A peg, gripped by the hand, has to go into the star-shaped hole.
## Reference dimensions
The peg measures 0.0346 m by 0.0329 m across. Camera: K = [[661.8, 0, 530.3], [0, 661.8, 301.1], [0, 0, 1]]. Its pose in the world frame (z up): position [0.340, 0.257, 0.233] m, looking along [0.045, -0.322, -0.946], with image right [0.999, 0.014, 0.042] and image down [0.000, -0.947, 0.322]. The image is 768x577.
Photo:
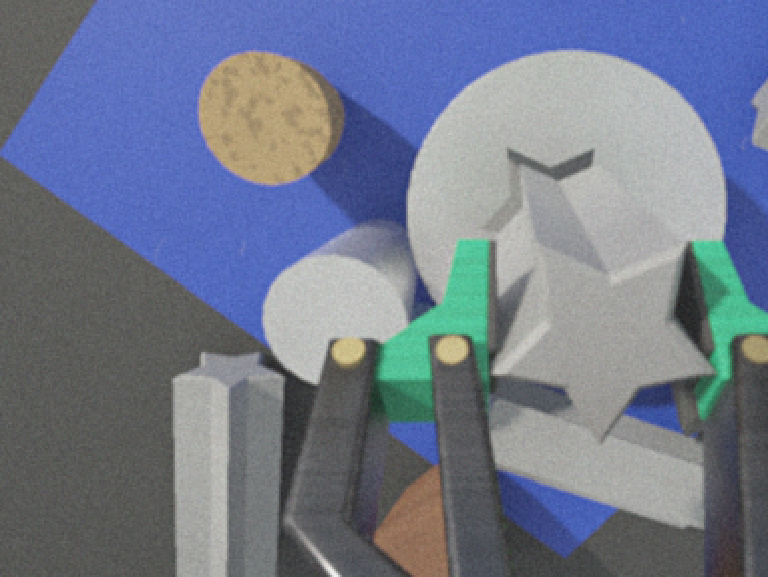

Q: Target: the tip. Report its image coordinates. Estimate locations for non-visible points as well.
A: (557, 216)
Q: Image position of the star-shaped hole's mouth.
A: (549, 208)
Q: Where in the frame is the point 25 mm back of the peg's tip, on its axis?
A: (565, 237)
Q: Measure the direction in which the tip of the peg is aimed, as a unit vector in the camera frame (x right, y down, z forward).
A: [-0.04, -0.32, 0.95]
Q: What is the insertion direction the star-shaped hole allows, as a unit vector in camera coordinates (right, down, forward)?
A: [-0.04, -0.32, 0.95]
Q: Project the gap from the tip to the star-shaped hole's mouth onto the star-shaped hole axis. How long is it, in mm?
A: Hard to tell from nearly end-on: about 0 to 17 mm. A look from the side would settle it.
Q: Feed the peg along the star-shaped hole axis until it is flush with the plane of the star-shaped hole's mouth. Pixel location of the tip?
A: (554, 210)
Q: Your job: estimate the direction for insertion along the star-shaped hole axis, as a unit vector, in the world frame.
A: [0.00, 0.00, -1.00]
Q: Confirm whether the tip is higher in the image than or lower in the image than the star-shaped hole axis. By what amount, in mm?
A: 0.6 mm lower
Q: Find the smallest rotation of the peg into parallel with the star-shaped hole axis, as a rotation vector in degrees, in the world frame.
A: [0, 0, 0]
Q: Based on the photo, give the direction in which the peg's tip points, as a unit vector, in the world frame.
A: [0.00, 0.00, -1.00]
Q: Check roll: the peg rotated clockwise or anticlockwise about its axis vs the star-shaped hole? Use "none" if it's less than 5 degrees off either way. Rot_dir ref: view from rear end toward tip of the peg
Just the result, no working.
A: none
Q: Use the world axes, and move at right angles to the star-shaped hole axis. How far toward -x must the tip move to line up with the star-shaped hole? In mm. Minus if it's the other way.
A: 1.5
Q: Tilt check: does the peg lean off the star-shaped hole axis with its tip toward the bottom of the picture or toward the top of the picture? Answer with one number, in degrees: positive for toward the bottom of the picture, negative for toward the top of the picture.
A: 0
